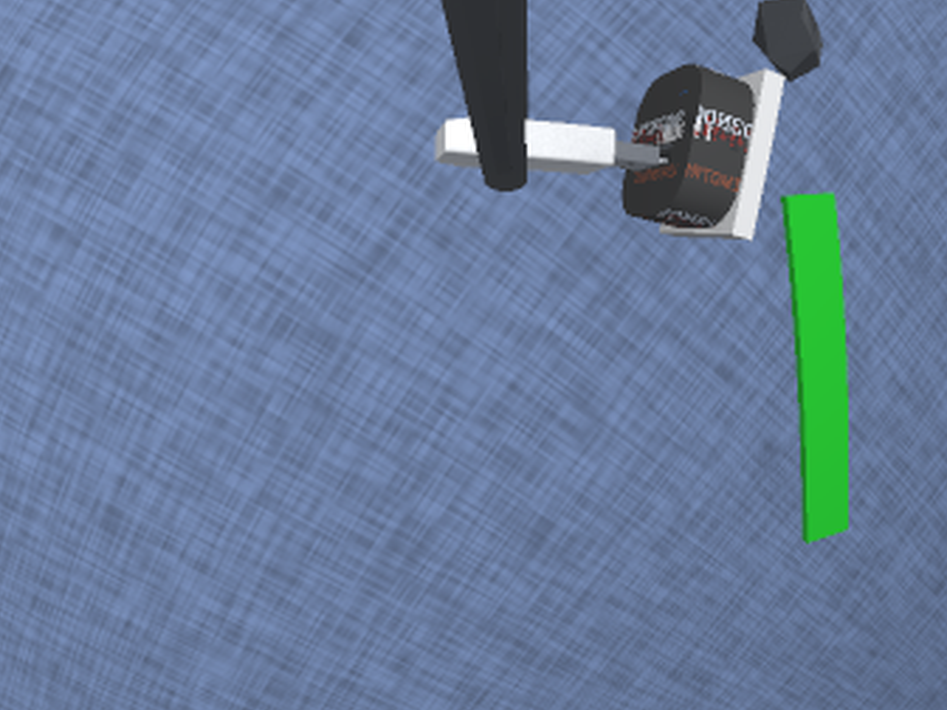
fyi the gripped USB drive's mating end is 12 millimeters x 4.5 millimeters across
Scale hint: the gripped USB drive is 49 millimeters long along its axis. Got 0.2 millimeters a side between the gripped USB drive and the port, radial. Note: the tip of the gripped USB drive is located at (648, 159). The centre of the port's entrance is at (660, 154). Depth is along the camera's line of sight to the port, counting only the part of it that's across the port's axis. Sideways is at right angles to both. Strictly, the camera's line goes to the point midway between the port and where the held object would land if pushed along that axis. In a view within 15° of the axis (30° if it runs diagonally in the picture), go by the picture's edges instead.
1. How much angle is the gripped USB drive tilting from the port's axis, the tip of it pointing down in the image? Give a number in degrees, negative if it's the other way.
-7.3
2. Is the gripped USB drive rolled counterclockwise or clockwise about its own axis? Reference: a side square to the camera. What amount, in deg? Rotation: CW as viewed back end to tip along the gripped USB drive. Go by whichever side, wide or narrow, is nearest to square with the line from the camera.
Hard to tell from this view: probably between 5.0° counterclockwise and 33.0° counterclockwise. I'd look again from closer, or from another side.
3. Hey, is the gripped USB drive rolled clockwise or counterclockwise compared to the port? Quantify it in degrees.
Hard to tell from this view: probably between 17.0° clockwise and 11.0° counterclockwise. A closer look or another angle would help.
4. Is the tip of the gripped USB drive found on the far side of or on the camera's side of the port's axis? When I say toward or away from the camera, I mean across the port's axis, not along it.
Camera's side
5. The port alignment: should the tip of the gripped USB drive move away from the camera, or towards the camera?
Away
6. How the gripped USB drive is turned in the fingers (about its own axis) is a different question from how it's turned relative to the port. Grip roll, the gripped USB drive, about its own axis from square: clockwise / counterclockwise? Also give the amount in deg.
Unclear from this view: probably between 49.0° clockwise and 21.0° clockwise. I'd look again from closer, or from another side.
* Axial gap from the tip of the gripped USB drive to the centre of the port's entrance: 4 mm
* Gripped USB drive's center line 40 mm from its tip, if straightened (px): (482, 121)
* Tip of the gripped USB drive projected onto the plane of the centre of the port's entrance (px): (666, 163)
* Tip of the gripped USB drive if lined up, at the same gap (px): (643, 149)
